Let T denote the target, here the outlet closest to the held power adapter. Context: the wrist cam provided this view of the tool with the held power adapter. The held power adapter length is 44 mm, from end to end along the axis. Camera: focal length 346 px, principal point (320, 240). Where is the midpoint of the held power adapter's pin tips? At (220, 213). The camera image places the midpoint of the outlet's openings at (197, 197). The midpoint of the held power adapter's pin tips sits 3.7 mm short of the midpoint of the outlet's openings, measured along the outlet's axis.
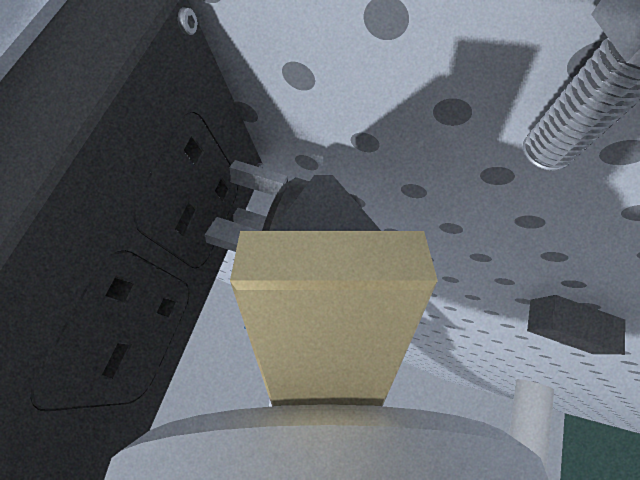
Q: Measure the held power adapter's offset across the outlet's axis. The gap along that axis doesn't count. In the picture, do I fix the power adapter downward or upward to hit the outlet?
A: Fix it upward in the picture.
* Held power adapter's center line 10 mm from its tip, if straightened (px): (247, 220)

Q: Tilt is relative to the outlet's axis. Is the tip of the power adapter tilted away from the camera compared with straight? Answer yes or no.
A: no

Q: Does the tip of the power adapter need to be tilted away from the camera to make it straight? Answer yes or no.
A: yes
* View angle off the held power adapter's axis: 69.4°
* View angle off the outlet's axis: 57.0°
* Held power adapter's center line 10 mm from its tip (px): (248, 222)

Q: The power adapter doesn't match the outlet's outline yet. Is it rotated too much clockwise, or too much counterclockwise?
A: It's rotated too much clockwise.
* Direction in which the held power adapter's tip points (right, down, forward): [-0.95, -0.30, 0.07]
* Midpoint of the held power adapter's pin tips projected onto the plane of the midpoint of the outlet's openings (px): (211, 210)

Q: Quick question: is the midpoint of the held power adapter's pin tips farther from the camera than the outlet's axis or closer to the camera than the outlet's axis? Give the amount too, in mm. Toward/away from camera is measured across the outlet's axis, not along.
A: 9.6 mm farther

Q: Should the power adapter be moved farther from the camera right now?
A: No
